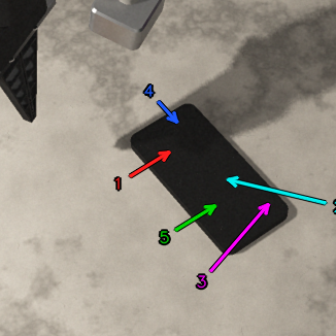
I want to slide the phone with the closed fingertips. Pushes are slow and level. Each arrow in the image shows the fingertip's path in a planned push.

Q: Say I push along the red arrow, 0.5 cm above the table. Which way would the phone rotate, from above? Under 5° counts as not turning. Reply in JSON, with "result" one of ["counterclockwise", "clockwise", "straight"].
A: {"result": "clockwise"}
